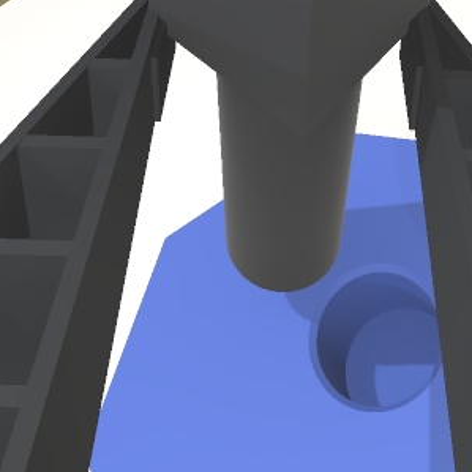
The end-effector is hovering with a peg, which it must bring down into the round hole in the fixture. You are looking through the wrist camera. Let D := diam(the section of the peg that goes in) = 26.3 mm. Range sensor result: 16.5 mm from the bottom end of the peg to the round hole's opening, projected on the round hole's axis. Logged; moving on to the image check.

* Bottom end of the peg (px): [283, 234]
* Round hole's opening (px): [376, 334]
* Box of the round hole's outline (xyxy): [314, 269, 439, 404]
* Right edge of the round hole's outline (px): [439, 327]
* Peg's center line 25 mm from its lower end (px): [285, 180]
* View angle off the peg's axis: 25°
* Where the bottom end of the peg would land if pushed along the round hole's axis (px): [305, 262]
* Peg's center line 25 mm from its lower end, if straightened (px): [245, 186]
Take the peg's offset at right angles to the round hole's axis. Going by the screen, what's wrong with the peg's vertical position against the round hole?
It's high
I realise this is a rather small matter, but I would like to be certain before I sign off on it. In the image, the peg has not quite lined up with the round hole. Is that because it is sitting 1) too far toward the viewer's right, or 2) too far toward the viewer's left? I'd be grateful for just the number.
2
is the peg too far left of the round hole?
yes
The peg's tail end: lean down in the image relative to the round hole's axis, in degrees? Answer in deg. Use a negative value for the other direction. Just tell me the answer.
-2
